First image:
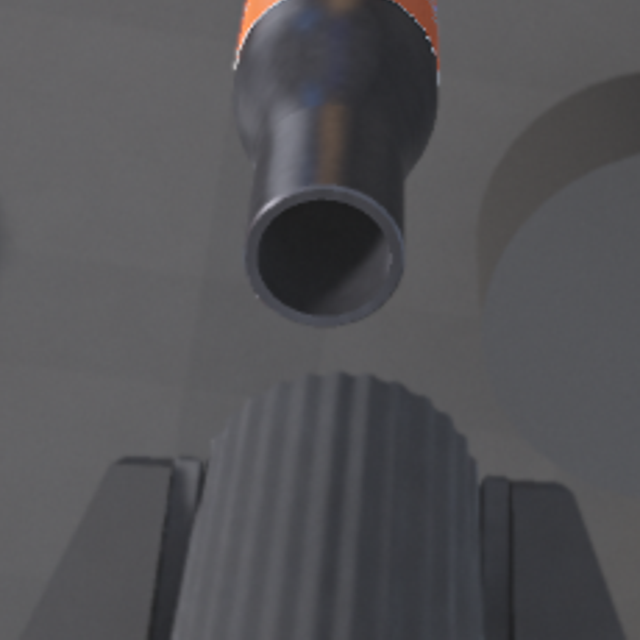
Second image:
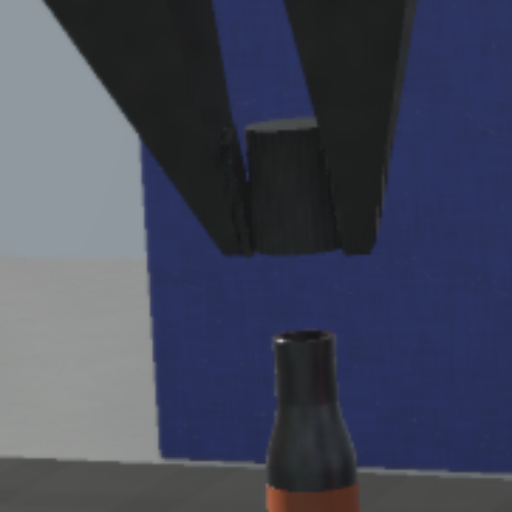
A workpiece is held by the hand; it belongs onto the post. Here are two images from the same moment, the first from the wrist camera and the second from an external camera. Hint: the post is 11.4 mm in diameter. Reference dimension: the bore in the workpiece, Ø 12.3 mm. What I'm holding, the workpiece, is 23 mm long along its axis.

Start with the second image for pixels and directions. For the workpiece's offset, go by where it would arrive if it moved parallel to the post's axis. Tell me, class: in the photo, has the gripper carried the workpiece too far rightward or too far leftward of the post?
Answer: It has carried it too far rightward.
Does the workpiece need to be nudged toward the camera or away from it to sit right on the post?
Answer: Away from it
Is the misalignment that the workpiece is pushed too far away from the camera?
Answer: No
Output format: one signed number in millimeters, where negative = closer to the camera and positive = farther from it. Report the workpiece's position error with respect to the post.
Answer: -5.8
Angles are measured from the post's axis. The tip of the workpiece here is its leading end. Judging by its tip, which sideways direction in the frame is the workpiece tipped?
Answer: Right
